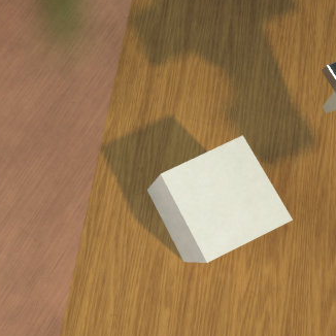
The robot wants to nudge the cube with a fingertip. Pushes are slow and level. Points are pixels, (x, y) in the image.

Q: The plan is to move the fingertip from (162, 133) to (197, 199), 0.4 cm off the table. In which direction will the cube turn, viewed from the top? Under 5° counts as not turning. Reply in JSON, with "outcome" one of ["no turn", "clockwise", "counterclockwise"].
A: {"outcome": "no turn"}
